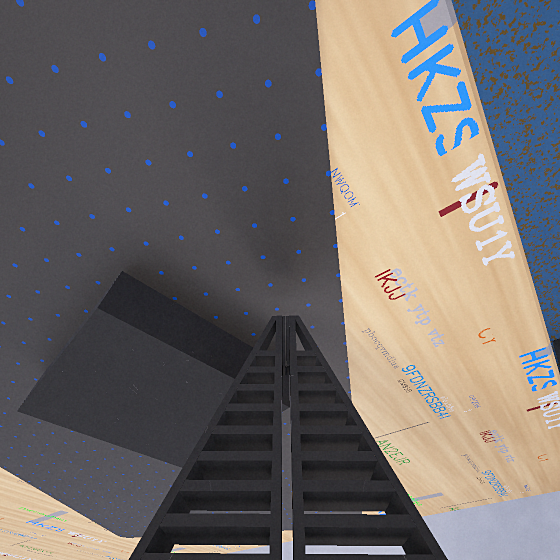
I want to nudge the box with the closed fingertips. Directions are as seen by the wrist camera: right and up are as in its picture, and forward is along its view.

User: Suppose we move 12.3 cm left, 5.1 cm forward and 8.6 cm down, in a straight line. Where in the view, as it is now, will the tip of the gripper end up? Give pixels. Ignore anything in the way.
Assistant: [70, 458]

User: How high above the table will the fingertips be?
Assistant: 2.6 cm

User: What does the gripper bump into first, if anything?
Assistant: The box
